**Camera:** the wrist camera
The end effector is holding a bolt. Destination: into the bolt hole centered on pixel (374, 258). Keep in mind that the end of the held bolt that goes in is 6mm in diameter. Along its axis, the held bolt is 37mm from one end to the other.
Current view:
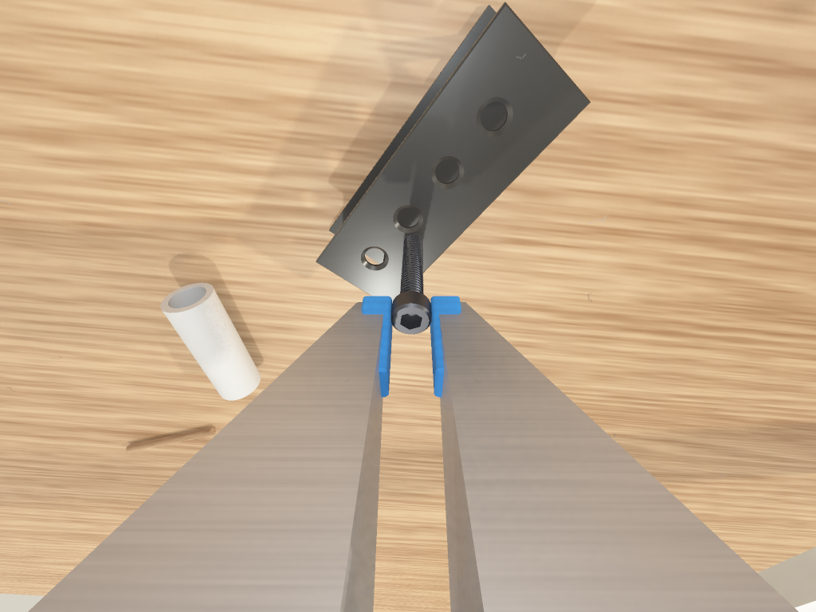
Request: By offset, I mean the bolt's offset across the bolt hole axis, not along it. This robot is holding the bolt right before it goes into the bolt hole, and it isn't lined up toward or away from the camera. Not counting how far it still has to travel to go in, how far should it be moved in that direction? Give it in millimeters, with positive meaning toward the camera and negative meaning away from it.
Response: -8 mm
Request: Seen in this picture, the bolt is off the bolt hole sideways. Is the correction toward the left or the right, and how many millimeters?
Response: Toward the left, 11 mm
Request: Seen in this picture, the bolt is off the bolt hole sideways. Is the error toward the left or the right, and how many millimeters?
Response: Toward the right, 11 mm
